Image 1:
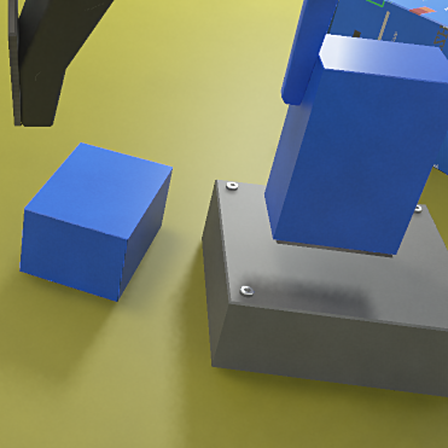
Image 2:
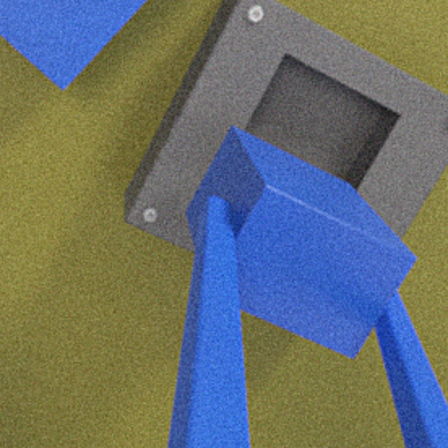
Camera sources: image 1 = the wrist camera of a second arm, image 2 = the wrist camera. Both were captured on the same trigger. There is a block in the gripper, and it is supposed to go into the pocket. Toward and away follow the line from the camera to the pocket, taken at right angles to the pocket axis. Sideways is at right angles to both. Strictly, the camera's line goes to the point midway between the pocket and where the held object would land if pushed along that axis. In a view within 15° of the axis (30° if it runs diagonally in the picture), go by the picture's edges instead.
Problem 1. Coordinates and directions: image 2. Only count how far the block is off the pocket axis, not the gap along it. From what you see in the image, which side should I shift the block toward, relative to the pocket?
The right

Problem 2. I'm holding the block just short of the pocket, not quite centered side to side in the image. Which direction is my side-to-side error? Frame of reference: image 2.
Leftward.

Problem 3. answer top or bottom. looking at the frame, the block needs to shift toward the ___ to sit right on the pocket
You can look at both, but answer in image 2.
top

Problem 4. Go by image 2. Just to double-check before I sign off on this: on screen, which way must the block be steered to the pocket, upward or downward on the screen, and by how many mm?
Upward, 15.3 mm
